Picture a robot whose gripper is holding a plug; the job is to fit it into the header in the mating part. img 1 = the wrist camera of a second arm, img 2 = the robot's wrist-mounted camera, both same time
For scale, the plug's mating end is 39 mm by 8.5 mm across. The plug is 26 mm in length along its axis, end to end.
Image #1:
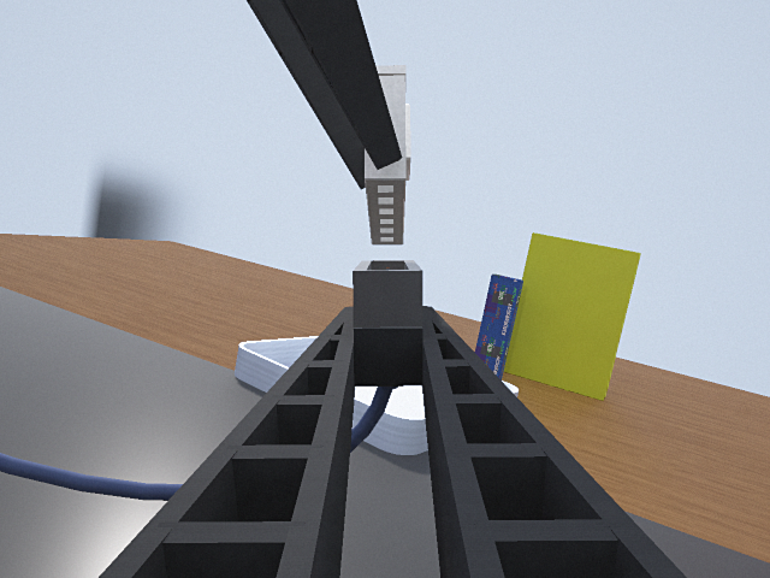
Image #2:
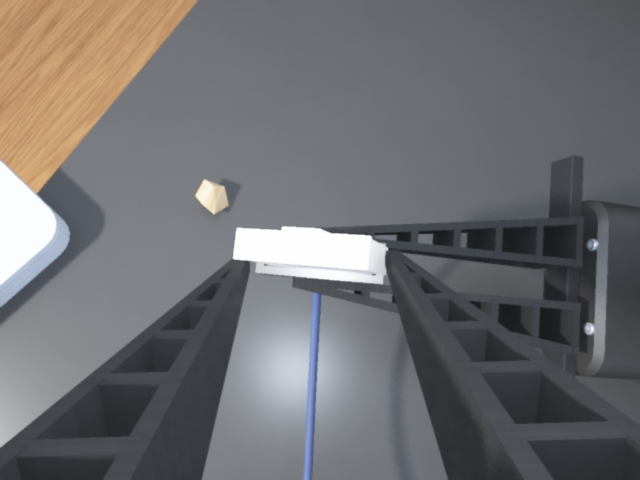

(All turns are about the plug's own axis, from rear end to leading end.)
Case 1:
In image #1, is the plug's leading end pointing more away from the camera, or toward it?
Toward
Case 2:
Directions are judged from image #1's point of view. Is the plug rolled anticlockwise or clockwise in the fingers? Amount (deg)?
8° anticlockwise
